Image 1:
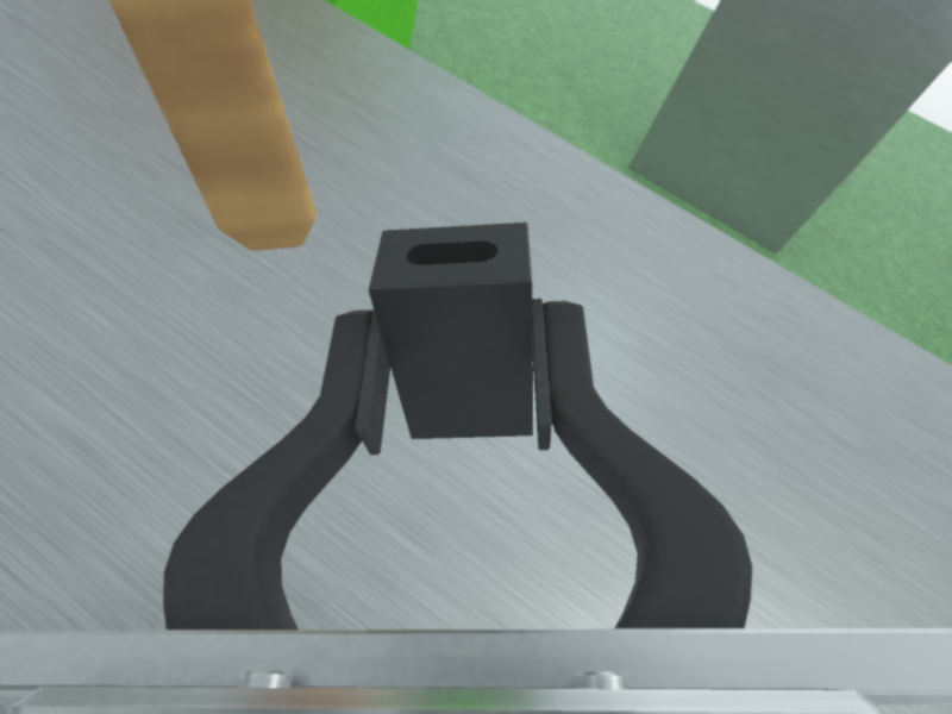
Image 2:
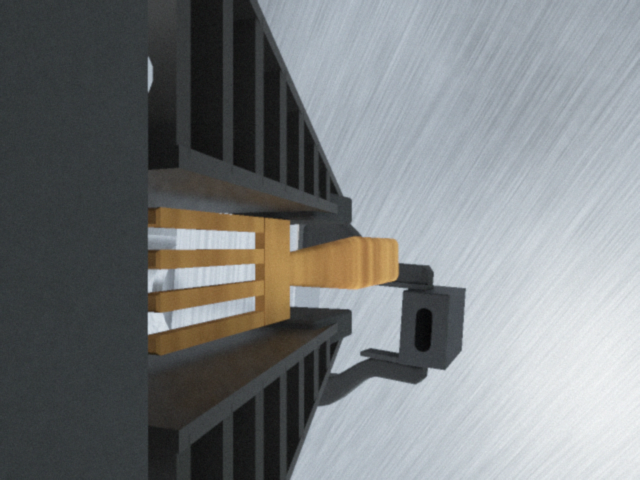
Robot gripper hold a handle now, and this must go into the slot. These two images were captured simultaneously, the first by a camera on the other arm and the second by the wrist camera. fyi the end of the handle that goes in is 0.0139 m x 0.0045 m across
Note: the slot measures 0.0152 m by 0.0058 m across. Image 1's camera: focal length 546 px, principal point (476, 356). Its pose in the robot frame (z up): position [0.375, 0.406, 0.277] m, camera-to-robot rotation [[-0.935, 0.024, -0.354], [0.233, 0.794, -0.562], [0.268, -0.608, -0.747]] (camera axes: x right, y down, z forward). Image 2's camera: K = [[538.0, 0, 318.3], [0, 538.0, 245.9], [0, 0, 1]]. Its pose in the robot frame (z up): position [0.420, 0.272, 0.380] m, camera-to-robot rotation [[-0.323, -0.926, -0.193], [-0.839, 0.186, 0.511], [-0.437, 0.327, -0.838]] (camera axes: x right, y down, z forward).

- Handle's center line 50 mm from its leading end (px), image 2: (344, 264)
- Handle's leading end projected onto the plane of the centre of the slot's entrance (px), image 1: (298, 295)
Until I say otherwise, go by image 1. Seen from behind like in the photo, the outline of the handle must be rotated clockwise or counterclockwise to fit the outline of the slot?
clockwise
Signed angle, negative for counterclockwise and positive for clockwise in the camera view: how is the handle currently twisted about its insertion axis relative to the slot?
-3°
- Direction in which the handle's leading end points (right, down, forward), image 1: [0.07, 0.69, 0.72]
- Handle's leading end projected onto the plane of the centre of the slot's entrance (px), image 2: (401, 259)
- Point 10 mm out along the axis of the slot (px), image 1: (444, 198)
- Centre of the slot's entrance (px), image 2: (423, 330)
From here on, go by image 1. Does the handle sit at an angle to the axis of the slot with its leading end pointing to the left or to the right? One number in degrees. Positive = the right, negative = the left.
-1
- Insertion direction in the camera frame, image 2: [0.38, 0.01, 0.92]
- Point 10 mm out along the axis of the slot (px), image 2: (417, 333)
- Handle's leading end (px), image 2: (394, 259)
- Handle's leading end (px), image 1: (276, 243)
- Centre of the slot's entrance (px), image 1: (451, 252)
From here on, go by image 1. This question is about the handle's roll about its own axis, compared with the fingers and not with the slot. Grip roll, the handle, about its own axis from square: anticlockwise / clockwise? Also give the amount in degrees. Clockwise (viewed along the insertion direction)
0°
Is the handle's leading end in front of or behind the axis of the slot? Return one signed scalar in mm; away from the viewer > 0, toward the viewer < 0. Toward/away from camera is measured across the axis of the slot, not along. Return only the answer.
-1.6
